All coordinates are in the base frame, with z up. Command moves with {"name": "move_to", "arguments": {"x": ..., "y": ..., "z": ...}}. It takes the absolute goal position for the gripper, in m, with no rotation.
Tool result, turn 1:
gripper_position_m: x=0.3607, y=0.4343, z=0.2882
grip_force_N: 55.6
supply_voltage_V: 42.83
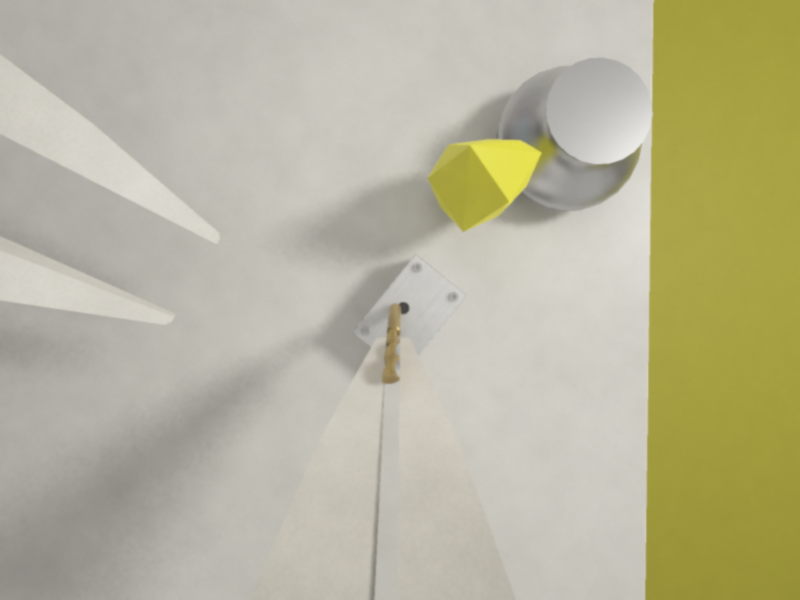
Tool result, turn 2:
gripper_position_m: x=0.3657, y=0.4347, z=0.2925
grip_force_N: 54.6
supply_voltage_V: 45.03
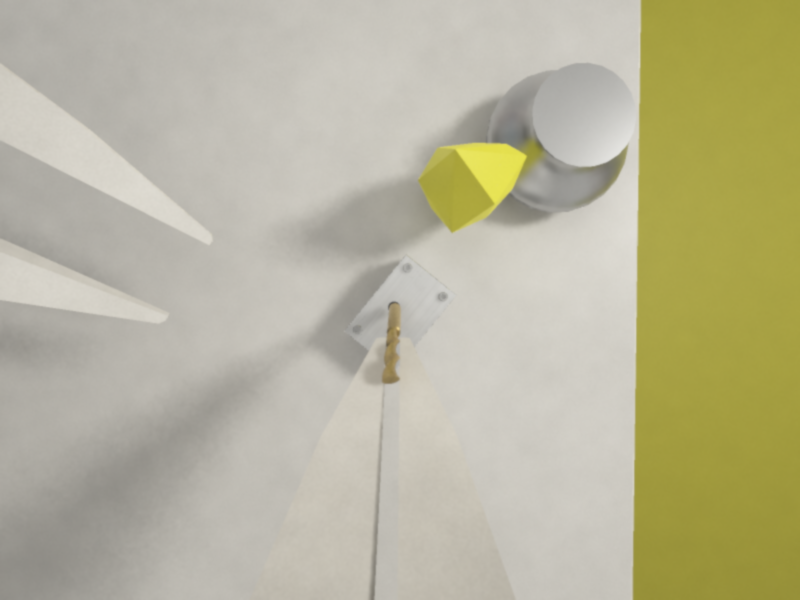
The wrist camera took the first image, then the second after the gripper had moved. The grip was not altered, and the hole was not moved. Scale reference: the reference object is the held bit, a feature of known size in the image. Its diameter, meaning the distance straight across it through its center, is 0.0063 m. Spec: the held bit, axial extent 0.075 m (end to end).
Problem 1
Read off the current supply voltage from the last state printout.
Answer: 45.03 V
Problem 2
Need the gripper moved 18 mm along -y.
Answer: {"name": "move_to", "arguments": {"x": 0.3657, "y": 0.4167, "z": 0.2925}}
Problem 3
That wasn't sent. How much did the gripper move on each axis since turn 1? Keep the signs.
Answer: x=0.0050, y=0.0004, z=0.0043
